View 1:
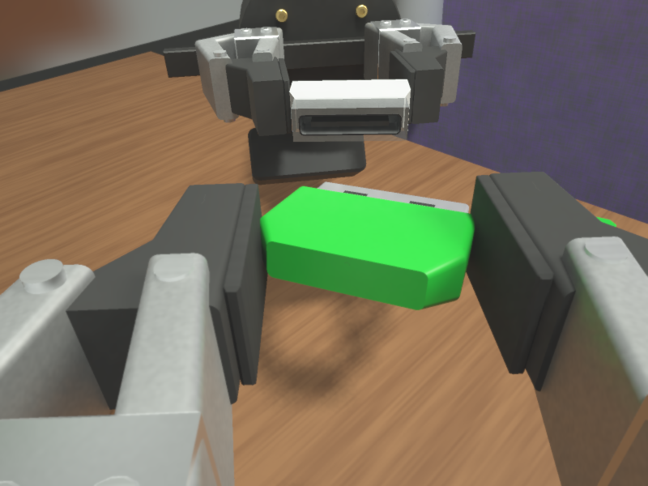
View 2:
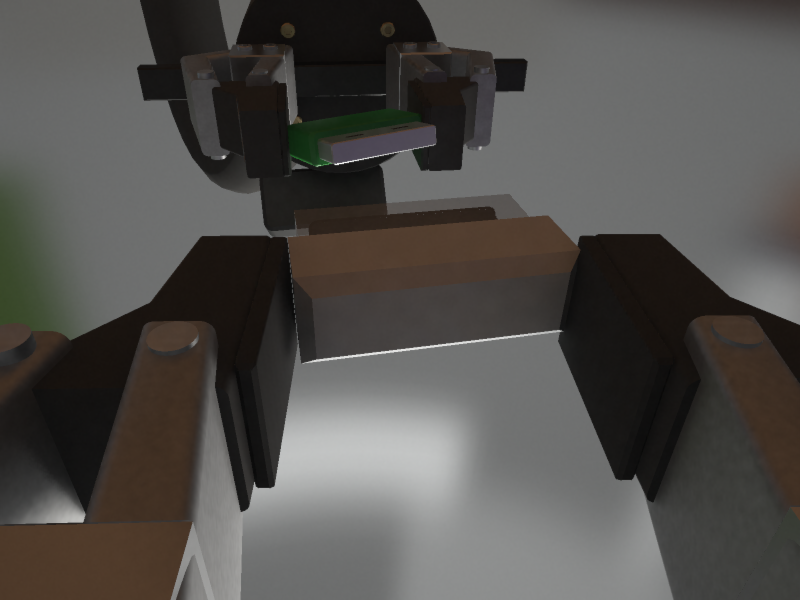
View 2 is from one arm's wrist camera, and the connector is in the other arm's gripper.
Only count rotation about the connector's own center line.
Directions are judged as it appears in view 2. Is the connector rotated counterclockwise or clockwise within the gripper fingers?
counterclockwise
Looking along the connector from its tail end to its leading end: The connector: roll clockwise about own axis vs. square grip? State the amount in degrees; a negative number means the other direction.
4
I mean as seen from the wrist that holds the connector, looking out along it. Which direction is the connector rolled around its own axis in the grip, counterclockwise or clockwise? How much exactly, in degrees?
4° clockwise
